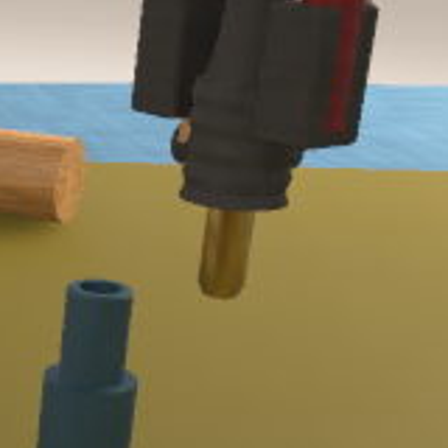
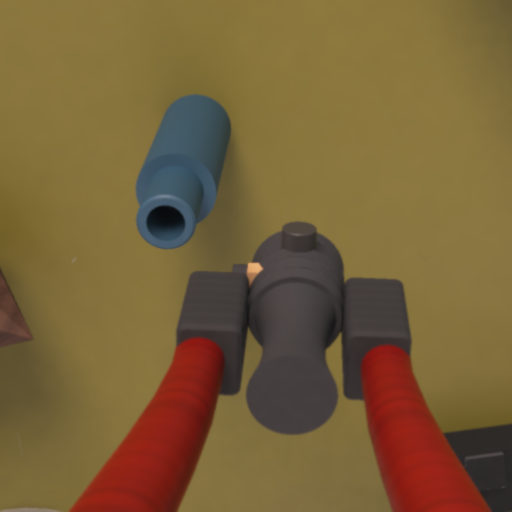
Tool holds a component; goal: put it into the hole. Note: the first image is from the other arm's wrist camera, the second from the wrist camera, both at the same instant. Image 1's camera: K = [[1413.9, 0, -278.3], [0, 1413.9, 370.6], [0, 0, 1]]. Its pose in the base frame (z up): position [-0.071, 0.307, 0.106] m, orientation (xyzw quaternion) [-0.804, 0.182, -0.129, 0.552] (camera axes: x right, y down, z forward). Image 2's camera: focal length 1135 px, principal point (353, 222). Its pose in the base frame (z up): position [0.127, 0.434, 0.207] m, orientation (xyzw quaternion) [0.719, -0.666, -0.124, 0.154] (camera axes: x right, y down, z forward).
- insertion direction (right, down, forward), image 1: [-0.01, 0.93, 0.36]
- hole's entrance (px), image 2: (165, 223)
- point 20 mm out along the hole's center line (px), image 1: (115, 144)
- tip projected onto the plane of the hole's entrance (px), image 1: (214, 330)
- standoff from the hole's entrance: 4.8 mm
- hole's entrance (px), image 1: (100, 287)
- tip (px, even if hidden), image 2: (299, 235)
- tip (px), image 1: (219, 294)
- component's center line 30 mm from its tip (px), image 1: (253, 52)
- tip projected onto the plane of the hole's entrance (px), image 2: (299, 223)
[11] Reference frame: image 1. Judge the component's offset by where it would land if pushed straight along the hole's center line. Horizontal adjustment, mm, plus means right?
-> -15.1 mm
